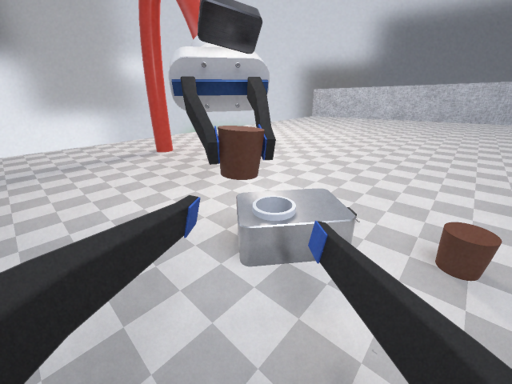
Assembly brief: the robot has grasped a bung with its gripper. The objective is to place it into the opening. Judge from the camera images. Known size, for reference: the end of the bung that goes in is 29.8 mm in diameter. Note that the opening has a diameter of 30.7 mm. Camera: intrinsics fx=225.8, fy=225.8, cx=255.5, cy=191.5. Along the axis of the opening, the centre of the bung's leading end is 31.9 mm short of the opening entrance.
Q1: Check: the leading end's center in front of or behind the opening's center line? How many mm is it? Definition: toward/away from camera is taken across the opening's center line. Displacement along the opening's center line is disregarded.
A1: 14.8 mm in front

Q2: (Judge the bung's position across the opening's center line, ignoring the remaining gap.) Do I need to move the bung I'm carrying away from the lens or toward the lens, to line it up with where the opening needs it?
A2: I need to move it away from the lens.

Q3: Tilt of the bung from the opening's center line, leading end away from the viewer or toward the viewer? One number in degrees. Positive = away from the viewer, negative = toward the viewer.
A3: -1.4

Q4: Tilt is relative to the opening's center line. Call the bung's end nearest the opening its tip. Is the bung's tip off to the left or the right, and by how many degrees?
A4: The left, 4.8°
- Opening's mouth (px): [274, 204]
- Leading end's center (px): [239, 174]
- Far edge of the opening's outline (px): [272, 196]
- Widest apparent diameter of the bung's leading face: 37 px
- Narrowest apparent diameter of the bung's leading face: 11 px
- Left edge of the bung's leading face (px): [220, 172]
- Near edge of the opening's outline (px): [275, 212]
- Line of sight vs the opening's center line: 64.1 deg
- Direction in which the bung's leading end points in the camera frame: [-0.07, 0.93, 0.36]
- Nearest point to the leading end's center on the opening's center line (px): [274, 167]
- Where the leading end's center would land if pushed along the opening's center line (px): [241, 212]
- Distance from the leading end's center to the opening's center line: 30.6 mm
